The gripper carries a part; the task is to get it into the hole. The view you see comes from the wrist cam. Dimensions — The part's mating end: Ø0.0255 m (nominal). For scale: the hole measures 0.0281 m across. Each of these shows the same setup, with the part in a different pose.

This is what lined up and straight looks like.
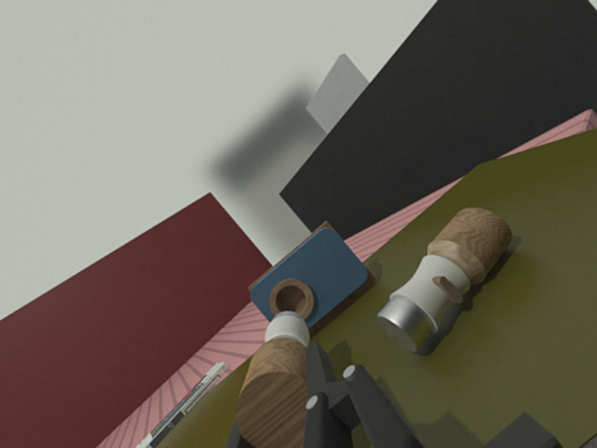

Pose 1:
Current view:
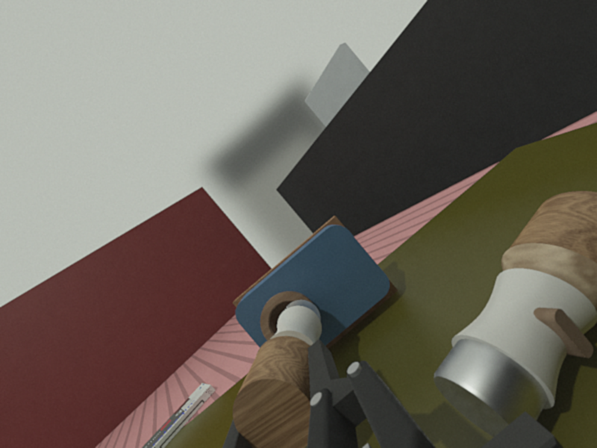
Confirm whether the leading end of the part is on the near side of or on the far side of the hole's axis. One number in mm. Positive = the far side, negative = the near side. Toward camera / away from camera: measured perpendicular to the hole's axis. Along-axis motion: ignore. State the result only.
-4.9
